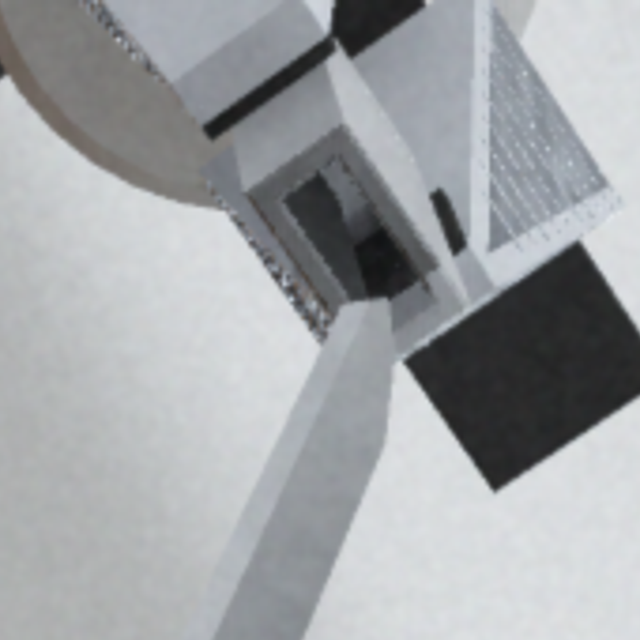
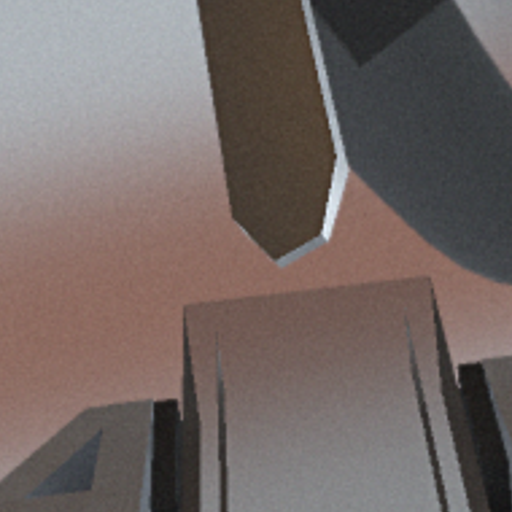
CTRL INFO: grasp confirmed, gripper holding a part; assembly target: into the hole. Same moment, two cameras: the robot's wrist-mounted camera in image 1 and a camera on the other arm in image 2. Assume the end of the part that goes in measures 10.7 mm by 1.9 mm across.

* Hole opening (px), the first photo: (359, 253)
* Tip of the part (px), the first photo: (385, 328)
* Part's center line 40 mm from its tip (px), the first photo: (267, 589)
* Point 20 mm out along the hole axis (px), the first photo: (381, 328)
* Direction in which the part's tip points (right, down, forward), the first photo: [0.22, -0.58, 0.78]
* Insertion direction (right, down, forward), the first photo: [-0.04, -0.48, 0.88]
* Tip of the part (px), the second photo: (301, 251)
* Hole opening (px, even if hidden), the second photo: (313, 346)
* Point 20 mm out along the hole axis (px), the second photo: (302, 251)
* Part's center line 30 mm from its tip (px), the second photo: (262, 54)
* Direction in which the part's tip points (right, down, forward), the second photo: [0.19, 0.64, -0.74]
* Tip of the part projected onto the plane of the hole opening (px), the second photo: (313, 349)
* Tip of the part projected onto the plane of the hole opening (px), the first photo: (362, 250)
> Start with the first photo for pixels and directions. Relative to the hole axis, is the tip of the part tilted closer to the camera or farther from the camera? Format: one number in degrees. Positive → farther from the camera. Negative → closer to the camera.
-2.7
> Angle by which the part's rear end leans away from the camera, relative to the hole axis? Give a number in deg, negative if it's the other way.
2.7
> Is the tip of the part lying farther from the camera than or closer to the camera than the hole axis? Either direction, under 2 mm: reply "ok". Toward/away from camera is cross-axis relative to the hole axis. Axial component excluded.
ok
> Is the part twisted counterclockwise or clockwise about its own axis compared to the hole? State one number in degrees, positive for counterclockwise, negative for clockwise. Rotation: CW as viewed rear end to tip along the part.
-27.6
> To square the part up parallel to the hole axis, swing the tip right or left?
Left
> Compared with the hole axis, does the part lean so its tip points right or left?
Right
